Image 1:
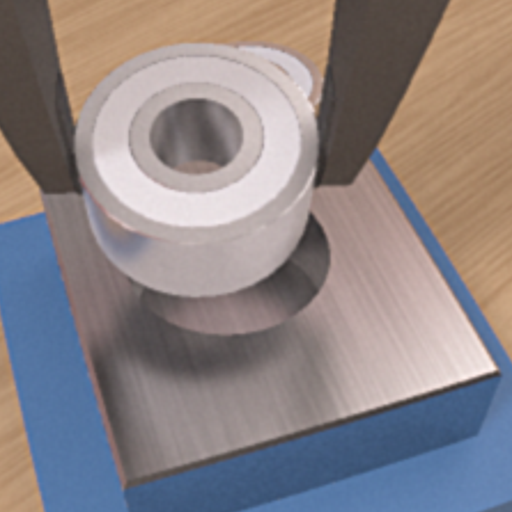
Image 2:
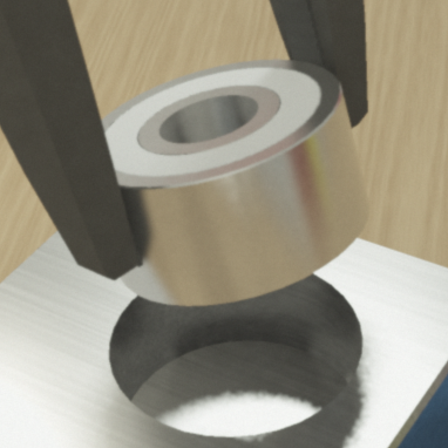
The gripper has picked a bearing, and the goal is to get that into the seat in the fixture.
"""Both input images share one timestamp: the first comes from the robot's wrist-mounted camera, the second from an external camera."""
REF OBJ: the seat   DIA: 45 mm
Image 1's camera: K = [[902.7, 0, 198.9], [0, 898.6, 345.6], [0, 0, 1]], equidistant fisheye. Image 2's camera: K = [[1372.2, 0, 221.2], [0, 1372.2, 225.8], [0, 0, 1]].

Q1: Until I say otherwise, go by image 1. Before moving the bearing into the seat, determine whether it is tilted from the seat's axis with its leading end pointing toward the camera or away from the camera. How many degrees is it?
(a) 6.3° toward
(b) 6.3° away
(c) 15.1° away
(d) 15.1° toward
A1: c
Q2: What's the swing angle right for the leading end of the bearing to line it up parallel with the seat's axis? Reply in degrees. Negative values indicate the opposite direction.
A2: 1.4
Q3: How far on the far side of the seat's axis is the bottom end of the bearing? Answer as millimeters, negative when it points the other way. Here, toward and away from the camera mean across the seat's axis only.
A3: -2.5
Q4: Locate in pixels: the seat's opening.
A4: (227, 252)
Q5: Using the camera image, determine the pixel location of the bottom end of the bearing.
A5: (198, 196)
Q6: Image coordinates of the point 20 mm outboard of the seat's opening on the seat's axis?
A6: (225, 186)
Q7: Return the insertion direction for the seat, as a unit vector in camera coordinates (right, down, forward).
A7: [0.05, 0.59, 0.81]
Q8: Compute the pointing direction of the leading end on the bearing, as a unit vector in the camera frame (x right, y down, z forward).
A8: [0.01, 0.36, 0.93]
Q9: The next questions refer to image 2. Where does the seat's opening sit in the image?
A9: (235, 340)
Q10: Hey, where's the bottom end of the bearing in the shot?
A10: (241, 231)
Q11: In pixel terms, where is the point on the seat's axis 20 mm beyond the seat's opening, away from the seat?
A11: (227, 254)
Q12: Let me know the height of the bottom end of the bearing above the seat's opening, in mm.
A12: 20.2
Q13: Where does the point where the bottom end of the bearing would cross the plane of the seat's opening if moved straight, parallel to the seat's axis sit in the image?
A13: (248, 318)
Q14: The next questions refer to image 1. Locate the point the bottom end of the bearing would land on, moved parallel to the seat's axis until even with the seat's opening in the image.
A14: (202, 262)
